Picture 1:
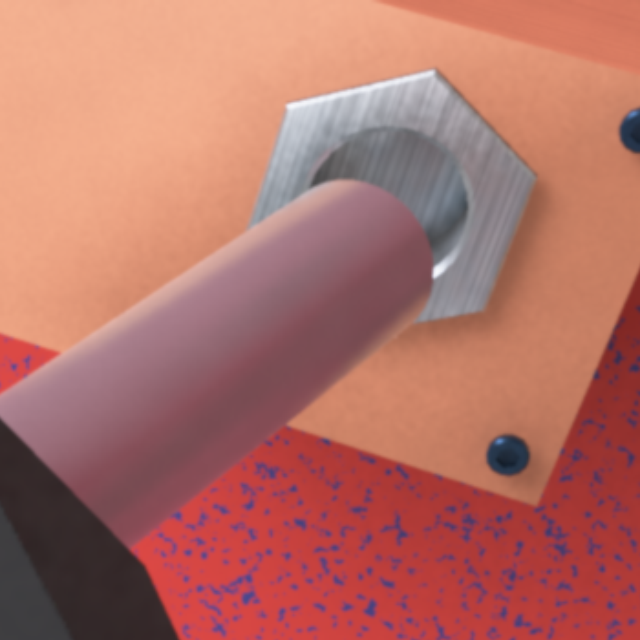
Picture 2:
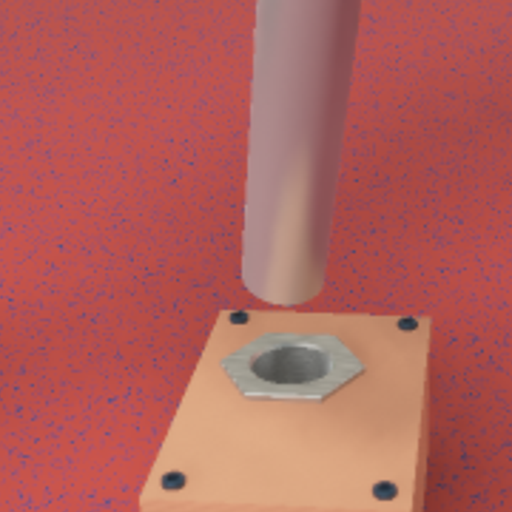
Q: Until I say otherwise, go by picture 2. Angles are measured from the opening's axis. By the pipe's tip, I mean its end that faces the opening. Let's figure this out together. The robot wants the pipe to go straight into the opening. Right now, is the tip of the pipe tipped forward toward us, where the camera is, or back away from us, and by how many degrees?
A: Back away from us, 20 degrees.
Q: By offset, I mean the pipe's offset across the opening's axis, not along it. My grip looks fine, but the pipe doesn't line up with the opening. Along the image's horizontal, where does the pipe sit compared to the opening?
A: To the left of it.
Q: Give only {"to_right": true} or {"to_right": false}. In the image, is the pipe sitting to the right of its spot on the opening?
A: {"to_right": false}
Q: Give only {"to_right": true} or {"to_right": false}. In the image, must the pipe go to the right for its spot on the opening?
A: {"to_right": true}
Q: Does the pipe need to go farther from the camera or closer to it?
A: Farther from the camera, by 1.3 mm.
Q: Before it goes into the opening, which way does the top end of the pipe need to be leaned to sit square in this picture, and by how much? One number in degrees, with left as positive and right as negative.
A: 6°
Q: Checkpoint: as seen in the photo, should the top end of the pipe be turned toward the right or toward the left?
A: left
